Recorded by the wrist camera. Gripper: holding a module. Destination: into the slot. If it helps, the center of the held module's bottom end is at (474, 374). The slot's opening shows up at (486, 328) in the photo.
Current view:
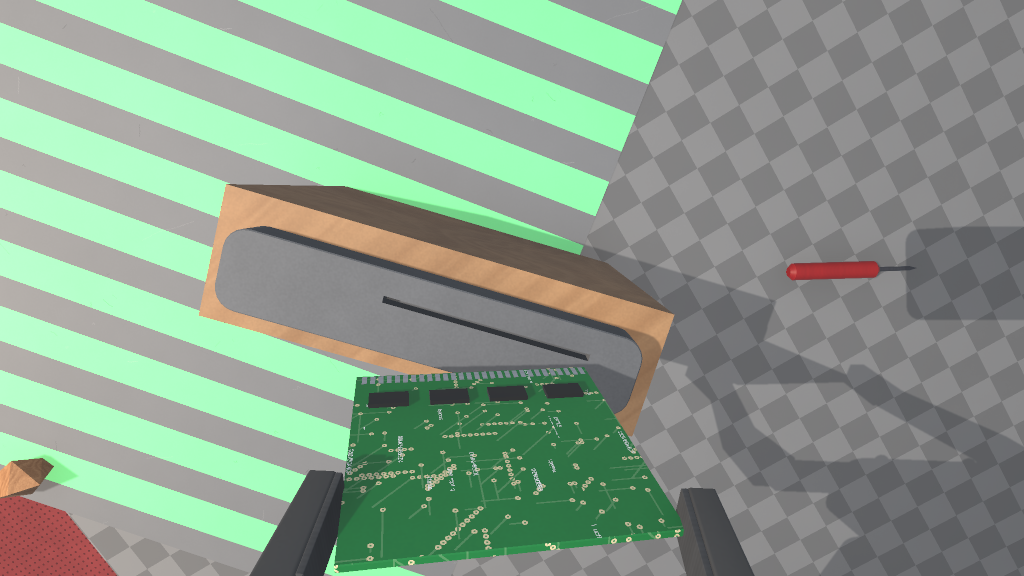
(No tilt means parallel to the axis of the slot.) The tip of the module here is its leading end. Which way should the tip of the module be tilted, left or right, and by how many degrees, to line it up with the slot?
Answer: Right, 13 degrees

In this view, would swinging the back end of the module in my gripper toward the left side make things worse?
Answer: No

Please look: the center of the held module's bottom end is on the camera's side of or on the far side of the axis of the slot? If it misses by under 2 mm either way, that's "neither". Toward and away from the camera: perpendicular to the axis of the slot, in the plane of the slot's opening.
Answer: Far side
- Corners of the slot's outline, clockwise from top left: (385, 296), (588, 354), (586, 360), (384, 303)
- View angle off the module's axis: 30 deg
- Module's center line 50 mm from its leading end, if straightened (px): (456, 463)
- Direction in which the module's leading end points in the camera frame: [-0.19, -0.35, 0.92]

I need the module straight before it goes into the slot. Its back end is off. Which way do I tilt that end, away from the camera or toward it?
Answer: Toward the camera.

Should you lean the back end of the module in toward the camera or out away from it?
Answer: toward

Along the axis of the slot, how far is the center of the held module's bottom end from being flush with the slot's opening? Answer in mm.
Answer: Hard to tell when looking along the axis: probably 0 to 15 mm. A look from the side would settle it.

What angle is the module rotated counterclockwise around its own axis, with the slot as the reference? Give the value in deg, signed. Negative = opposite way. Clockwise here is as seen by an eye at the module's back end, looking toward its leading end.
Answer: 14
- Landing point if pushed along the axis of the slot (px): (477, 360)
